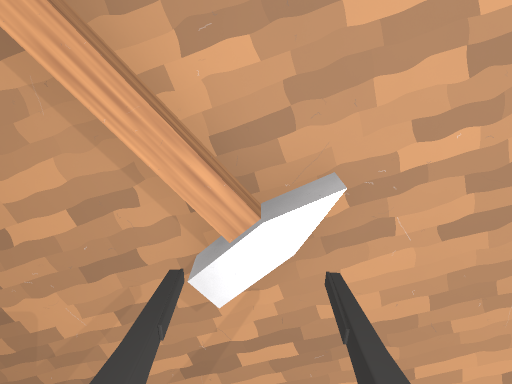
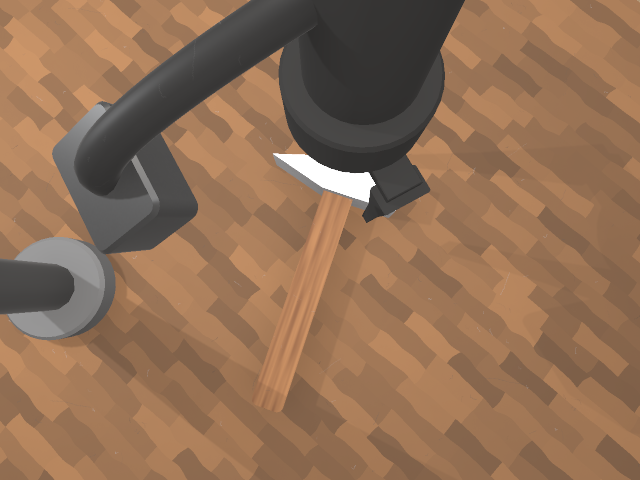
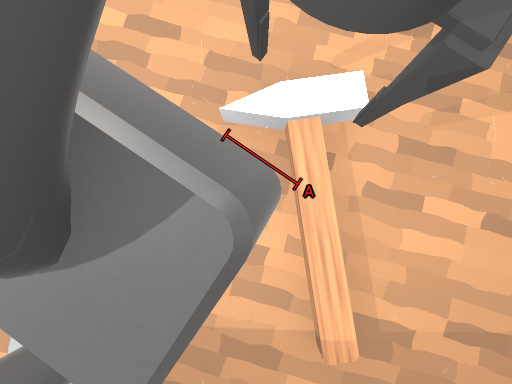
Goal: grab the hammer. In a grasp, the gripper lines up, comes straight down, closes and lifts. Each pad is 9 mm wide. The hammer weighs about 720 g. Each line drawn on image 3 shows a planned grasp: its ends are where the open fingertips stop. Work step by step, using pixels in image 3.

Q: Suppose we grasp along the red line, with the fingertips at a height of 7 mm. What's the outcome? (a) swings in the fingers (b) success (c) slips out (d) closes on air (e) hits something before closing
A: Open fingertips: (225, 135) and (297, 184)
Way in: a finger hits the hammer at (298, 186).
Answer: e
